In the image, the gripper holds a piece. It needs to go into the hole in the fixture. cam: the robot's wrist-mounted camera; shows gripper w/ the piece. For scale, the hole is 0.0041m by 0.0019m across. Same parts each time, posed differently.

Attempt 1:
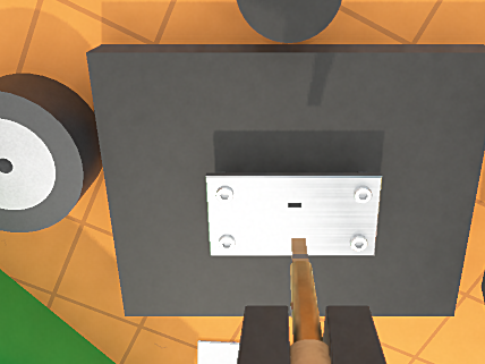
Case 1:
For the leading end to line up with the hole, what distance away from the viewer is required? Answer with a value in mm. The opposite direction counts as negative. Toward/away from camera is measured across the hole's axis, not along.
0.0

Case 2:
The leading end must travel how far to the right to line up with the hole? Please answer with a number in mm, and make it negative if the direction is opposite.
0.0

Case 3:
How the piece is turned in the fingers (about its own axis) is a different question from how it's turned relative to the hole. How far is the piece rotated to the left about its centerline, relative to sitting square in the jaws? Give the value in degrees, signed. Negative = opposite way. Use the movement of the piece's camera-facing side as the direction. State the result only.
0
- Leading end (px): (298, 240)
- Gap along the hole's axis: 18.5 mm

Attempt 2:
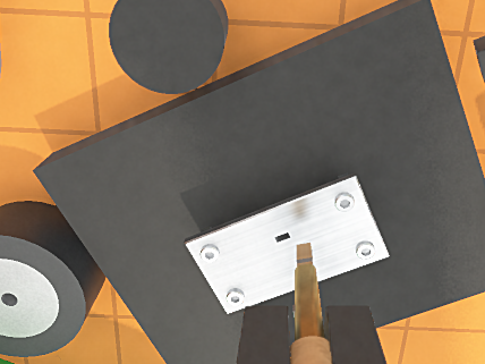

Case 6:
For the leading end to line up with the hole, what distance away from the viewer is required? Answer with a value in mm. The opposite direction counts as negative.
1.8

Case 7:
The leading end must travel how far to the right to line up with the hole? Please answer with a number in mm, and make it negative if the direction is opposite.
-5.5

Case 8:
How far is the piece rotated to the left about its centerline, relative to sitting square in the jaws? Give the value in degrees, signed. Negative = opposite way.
12
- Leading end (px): (303, 246)
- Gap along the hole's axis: 7.4 mm

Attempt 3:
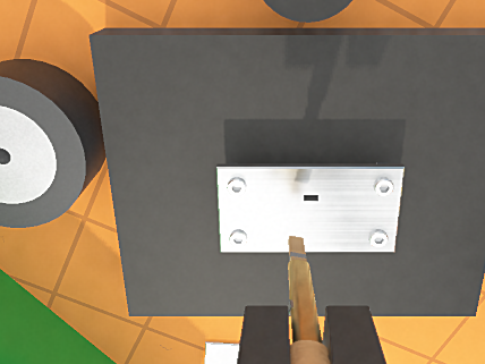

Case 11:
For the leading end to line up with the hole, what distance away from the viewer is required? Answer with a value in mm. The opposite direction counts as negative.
-4.7

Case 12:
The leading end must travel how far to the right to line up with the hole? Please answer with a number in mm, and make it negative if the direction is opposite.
5.5

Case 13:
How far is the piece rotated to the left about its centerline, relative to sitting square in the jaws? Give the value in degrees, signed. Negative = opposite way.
-12
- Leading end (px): (295, 238)
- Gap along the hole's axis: 11.8 mm

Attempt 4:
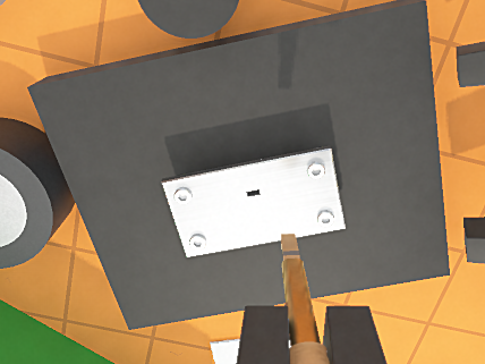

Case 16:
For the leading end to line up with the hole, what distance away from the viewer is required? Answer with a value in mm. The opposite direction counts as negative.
-1.0

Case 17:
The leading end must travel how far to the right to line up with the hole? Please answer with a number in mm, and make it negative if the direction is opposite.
-9.6

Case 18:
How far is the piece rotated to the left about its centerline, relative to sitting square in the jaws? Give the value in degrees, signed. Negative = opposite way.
0
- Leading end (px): (287, 235)
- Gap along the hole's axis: 21.2 mm
